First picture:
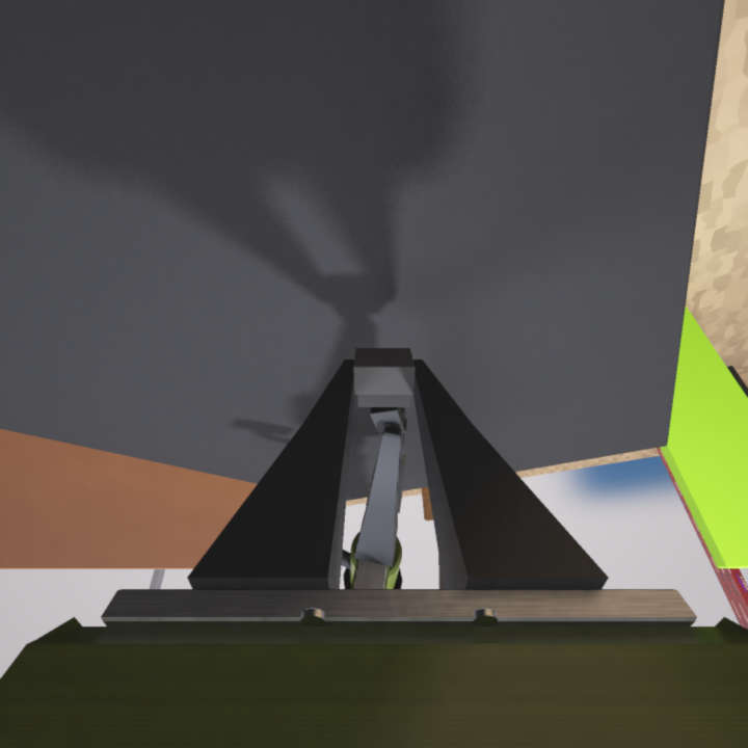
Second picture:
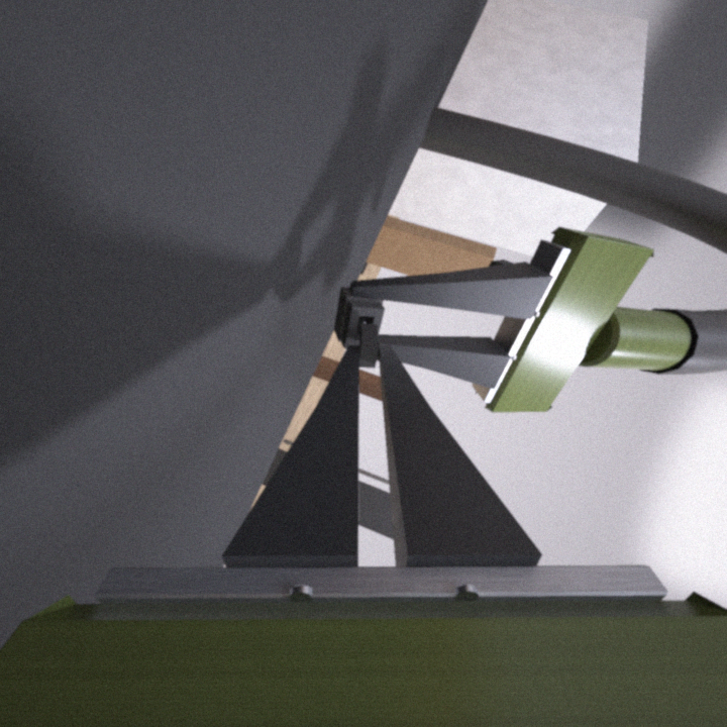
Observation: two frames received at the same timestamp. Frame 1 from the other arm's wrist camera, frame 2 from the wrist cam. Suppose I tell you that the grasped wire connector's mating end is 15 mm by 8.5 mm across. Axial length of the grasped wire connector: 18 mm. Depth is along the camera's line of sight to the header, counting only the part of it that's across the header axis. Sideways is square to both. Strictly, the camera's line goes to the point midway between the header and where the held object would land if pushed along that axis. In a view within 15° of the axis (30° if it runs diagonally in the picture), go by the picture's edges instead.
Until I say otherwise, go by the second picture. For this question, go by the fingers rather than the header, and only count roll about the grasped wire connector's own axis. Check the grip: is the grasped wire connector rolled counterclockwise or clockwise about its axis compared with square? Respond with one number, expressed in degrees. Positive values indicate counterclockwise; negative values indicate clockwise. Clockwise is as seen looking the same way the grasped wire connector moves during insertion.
-5
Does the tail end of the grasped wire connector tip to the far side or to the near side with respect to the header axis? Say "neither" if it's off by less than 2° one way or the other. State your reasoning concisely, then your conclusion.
Leading end at (368, 333)
10 mm back along its center line: (368, 346)
If it were straight, that would be at (373, 342)
The difference has a component of 2.0 px to the far side
At about 1.5 px/mm, that's 2.0 / 1.5 = 1.3 mm
Its tail end leans asin(1.3 / 10) = 7° that way, so its leading end points to the near side
So: Far side
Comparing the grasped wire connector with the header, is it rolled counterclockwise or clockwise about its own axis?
Counterclockwise
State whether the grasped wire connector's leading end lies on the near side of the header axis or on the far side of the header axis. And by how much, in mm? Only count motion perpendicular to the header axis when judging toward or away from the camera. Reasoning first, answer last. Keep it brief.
The second picture: leading end at (368, 333), header at (364, 328)
The first picture: leading end at (383, 406), header at (383, 397)
Let g be the gap along the axis, d the offset away from the second picture's camera, and s the offset to the right in the second picture
s ≈ 0.6 mm
In the second picture it looks 3.3 mm out along the axis: 0.55 g + 0.84 d = 3.3
In the first picture it looks 4.5 mm out along the axis: 0.86 g + 0.29 d + 0.43 s = 4.5
Solving: g = 4.6 mm, d = 0.9 mm
So: Far side, 0.9 mm
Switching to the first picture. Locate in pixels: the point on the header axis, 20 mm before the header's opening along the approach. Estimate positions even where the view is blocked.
(382, 428)
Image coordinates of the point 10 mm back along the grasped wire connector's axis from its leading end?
(388, 418)
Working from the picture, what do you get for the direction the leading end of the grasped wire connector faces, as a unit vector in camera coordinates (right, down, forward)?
[-0.30, -0.75, -0.60]
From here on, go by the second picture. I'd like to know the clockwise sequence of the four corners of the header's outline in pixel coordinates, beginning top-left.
(359, 315), (374, 316), (369, 340), (354, 340)
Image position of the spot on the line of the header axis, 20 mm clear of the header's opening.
(374, 347)
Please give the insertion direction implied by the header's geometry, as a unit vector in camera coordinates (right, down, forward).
[-0.26, -0.57, 0.78]
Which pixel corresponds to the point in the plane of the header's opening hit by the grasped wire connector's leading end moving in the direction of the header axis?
(365, 329)
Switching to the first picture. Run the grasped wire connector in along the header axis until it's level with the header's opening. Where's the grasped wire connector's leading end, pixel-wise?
(384, 398)
